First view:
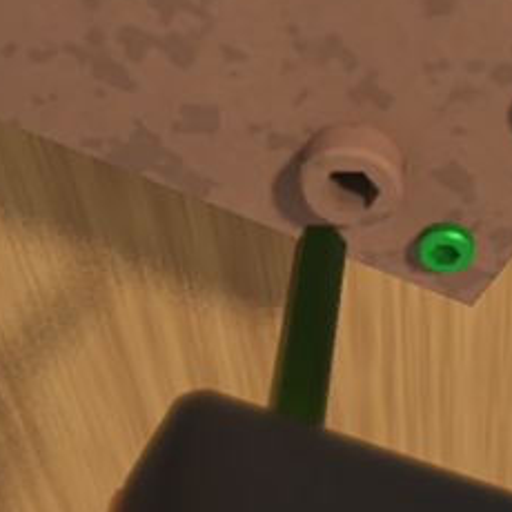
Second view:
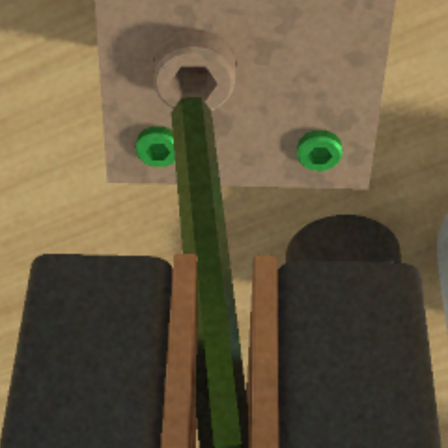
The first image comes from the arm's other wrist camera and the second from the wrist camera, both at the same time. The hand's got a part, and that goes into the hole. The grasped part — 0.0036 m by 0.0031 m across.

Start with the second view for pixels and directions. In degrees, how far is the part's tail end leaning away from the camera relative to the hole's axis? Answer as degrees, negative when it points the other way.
-3

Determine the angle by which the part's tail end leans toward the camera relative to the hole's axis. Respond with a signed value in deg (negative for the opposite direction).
3

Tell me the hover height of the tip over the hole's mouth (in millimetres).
6.1 mm

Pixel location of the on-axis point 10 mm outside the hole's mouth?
[189, 153]

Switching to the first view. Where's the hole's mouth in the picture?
[350, 191]

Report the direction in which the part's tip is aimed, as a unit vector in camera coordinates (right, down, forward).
[0.01, -0.70, 0.72]

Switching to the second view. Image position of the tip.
[191, 110]

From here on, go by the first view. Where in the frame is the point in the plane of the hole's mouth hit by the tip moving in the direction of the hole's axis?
[329, 182]

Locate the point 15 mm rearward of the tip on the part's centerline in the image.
[299, 391]

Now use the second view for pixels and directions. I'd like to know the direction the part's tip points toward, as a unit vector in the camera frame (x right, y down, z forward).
[-0.06, -0.70, 0.71]

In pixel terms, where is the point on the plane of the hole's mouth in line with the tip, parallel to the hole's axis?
[193, 68]

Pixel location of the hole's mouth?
[193, 83]

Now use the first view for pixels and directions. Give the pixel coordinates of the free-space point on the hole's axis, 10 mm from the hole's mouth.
[339, 290]

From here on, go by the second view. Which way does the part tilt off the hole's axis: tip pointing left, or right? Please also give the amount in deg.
Left, 6°

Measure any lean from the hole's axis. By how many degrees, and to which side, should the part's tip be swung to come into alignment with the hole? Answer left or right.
6 degrees, right

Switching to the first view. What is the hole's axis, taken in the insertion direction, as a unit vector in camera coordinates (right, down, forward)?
[0.01, -0.77, 0.63]

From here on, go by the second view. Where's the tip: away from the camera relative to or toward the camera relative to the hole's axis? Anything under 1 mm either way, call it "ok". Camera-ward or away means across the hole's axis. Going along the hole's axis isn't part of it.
Toward

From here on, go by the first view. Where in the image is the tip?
[322, 241]

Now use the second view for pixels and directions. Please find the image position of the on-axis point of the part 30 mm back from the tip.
[216, 357]
